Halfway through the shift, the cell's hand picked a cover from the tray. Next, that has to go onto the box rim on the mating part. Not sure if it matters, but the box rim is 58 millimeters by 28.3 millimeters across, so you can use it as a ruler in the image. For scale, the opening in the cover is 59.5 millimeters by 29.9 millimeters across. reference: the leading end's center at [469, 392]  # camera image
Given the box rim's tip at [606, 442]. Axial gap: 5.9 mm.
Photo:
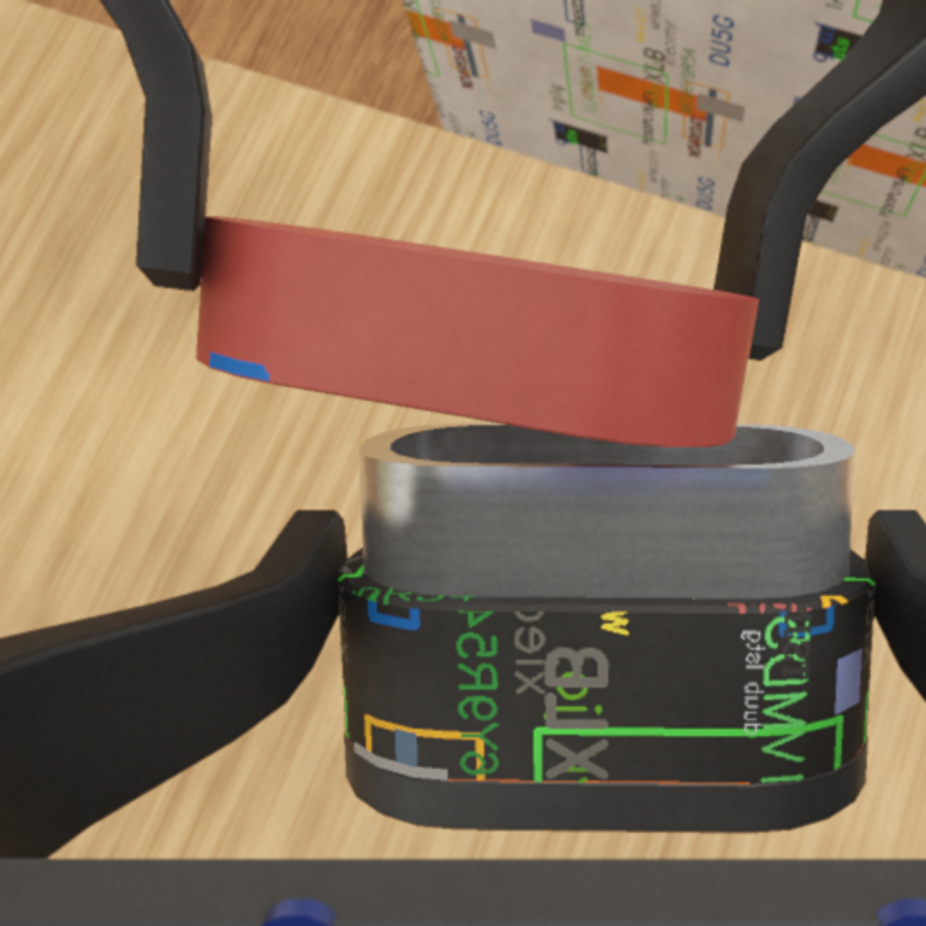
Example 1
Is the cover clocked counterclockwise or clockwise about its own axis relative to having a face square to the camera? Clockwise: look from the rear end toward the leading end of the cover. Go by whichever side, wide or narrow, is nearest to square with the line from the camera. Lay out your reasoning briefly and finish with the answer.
Across its leading end, its midline runs from [217, 350] to [734, 437]
Square to the camera, that would run from [192, 356] to [727, 426]
So it's rolled about 14° clockwise
So: clockwise
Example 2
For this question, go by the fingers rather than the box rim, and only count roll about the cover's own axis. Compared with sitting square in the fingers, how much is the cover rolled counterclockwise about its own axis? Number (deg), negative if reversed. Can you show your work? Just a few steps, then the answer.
Across its leading end, its midline runs from [217, 350] to [734, 437]
Square in the fingers, that would run from [182, 363] to [713, 417]
So it's rolled about 25° clockwise
So: -25
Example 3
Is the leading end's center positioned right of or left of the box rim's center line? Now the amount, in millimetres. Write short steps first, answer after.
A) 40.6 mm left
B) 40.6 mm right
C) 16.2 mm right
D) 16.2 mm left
Leading end at [469, 392], box rim at [606, 442]
Gap along the axis ≈ 5.9 mm
Pushed straight on, it lands at [470, 442]
Its miss has a component of 136.4 px left
Scale that way ≈ 8.42 px/mm
Offset = 136.4 / 8.42 = 16.2 mm
So: D
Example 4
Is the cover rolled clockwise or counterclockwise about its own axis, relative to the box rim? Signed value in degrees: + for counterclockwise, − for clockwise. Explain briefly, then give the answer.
Across its leading end, its midline runs from [217, 350] to [734, 437]
Matched to the box rim, that would run from [203, 352] to [732, 432]
So it's rolled about 7° clockwise
So: -7
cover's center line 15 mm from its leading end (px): [484, 264]
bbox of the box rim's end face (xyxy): [358, 422, 853, 468]
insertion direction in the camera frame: [0.00, 0.98, 0.21]
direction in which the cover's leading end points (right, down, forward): [-0.15, 0.97, 0.20]
